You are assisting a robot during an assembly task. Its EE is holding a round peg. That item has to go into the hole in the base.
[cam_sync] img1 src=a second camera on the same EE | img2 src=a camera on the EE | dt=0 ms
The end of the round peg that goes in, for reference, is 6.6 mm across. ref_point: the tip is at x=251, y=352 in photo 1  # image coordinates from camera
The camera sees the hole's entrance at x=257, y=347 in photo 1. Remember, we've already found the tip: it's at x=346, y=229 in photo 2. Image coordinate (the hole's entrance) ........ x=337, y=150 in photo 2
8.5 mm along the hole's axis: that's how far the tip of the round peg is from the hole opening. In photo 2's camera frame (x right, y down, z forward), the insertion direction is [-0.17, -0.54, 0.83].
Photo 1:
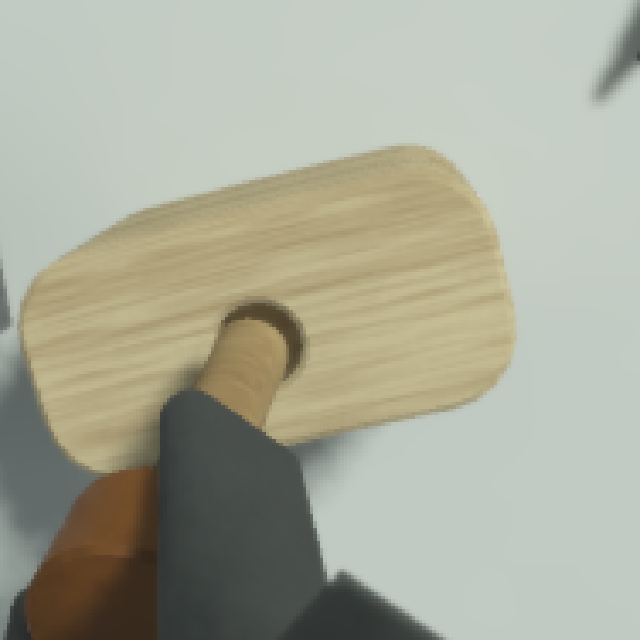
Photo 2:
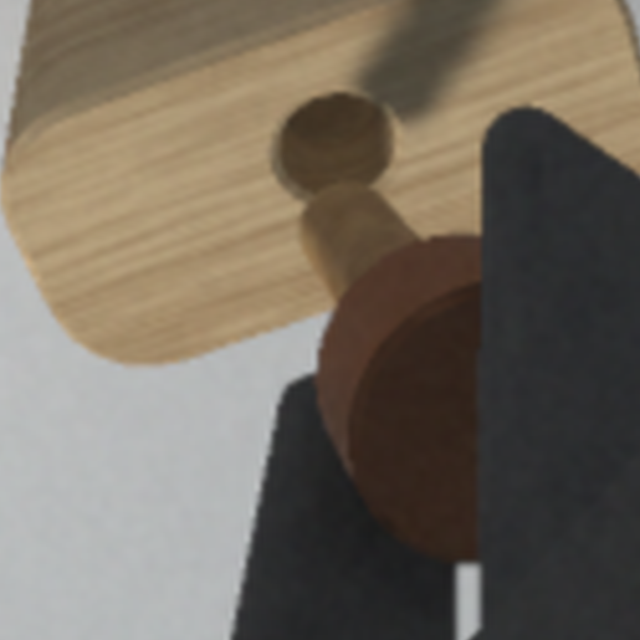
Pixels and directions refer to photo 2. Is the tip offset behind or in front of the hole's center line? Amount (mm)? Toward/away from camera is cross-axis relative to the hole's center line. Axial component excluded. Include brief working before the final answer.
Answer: Photo 2: tip at x=346, y=229, hole at x=337, y=150
Photo 1: tip at x=251, y=352, hole at x=257, y=347
Let g be the gap along the axis, d the offset away from photo 2's camera, and s the offset to the right in photo 2
s ≈ -0.5 mm
In photo 2 it looks 5.3 mm out along the axis: 0.47 g + 0.88 d = 5.3
In photo 1 it looks 0.6 mm out along the axis: 0.25 g - 0.84 d + 0.49 s = 0.6
Solving: g = 8.5 mm, d = 1.5 mm
So: 1.5 mm behind
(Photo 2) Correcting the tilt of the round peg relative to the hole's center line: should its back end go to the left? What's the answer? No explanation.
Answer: Yes
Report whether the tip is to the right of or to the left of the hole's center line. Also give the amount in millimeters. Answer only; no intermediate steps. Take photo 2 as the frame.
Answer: 0.5 mm left
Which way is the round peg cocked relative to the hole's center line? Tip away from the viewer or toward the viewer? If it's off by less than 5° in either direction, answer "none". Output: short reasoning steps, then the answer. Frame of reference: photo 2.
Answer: Tip at x=346, y=229
30 mm back along its center line: x=456, y=372
If it were straight, that would be at x=406, y=513
The difference has a component of 113.0 px toward the viewer
At about 15.17 px/mm, that's 113.0 / 15.17 = 7.4 mm
Its back end leans asin(7.4 / 30) = 14° that way, so its tip points away from the viewer
So: Away
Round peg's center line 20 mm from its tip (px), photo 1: x=196, y=477
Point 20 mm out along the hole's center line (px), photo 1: x=232, y=403
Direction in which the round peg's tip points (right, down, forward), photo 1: [0.26, -0.59, 0.76]
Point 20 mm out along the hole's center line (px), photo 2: x=369, y=300
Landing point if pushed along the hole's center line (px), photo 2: x=334, y=170
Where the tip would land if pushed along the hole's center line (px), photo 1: x=261, y=331
